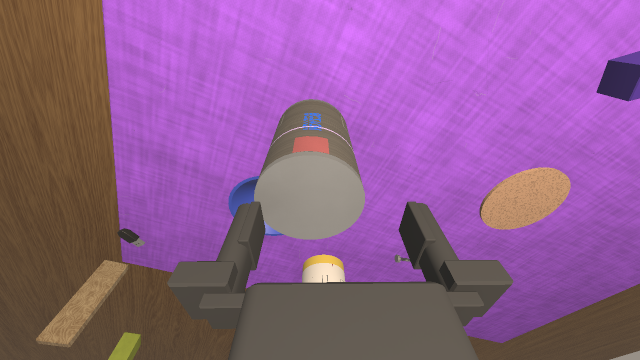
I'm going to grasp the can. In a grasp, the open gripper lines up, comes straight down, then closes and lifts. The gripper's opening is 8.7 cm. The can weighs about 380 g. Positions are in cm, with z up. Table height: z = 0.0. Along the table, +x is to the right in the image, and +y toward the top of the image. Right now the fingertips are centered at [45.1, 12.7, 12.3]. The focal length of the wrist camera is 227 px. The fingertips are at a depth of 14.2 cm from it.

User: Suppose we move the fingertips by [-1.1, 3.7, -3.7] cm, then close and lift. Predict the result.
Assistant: It slips out as the fingers close.

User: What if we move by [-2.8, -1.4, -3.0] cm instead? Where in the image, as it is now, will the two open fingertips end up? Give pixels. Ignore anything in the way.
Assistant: [236, 201] and [350, 201]

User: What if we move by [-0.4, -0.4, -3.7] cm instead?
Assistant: [268, 186] and [381, 186]
